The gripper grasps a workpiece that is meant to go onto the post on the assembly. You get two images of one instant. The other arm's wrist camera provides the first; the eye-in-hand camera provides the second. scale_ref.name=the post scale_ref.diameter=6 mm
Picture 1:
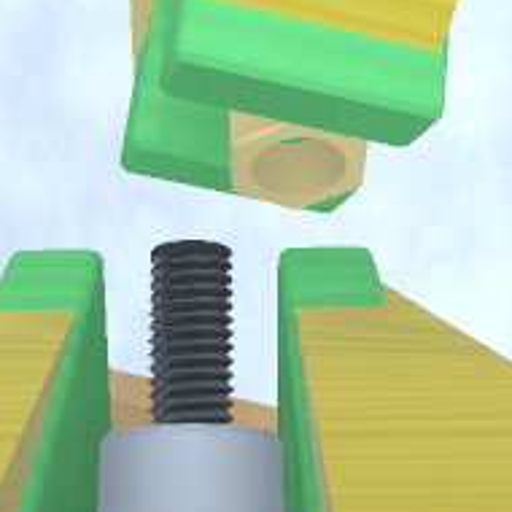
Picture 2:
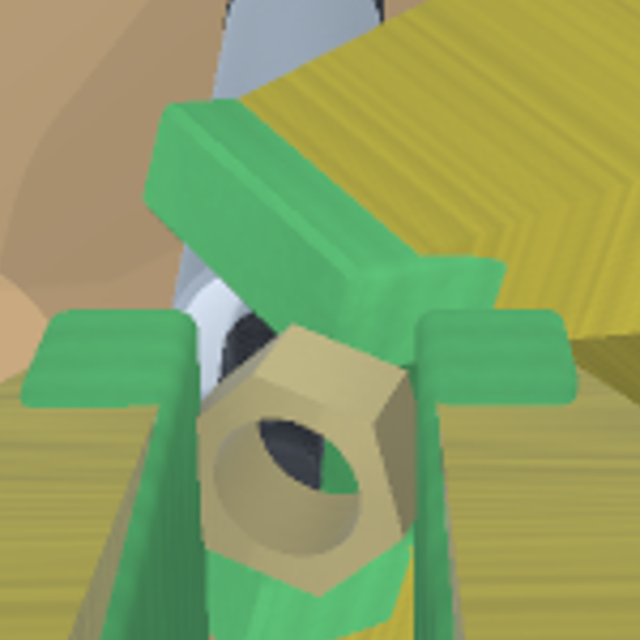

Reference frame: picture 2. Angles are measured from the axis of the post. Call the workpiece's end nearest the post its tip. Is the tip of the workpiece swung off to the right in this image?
Yes.
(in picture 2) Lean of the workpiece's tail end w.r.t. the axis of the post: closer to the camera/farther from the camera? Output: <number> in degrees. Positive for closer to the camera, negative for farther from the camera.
2
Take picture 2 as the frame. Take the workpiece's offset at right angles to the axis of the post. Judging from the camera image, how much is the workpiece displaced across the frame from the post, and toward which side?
2.8 mm toward the right
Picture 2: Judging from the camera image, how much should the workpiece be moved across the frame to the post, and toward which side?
2.8 mm toward the left
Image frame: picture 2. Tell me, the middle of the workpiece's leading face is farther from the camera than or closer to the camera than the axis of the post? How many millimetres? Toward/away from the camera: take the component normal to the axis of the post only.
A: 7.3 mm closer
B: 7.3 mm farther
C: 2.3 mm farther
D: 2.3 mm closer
A
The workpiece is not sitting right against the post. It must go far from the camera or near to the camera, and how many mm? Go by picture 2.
Far from the camera, by 7.3 mm.
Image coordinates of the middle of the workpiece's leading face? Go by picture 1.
[298, 167]
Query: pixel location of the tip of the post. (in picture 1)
[191, 250]
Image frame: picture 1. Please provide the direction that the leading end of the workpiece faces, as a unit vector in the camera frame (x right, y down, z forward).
[0.03, 0.78, -0.62]
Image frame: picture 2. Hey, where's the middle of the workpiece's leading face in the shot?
[326, 429]
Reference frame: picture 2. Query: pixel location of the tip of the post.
[263, 484]
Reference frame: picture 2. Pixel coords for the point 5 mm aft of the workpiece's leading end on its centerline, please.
[287, 487]
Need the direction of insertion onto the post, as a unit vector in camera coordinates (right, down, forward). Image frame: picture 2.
[-0.03, -0.45, 0.89]
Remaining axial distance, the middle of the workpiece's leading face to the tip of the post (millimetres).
5.6 mm
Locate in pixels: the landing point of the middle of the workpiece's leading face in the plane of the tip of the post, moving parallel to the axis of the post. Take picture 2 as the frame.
[329, 363]
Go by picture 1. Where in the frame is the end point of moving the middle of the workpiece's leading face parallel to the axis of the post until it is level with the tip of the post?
[300, 243]
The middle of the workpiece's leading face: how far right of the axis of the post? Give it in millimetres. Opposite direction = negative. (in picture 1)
7.7
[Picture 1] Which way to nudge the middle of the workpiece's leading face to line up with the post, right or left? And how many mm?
7.7 mm left
